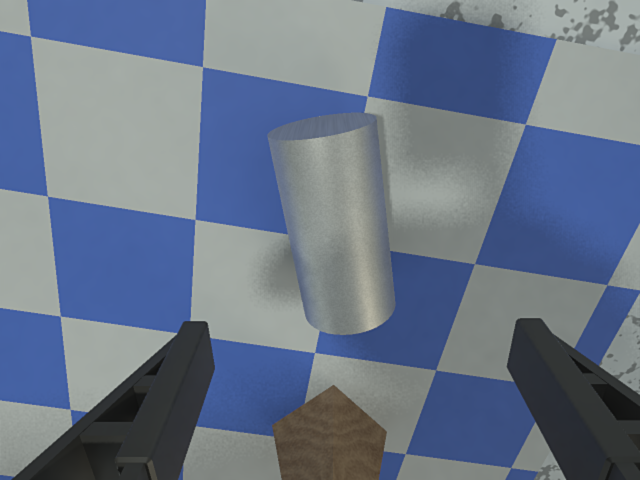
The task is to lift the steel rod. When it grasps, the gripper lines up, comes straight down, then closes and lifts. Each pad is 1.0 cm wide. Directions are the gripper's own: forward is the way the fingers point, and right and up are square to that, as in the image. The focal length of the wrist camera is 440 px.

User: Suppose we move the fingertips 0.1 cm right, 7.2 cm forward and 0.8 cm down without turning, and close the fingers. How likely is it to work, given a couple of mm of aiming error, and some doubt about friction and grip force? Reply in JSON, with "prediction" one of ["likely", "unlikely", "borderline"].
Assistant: {"prediction": "borderline"}
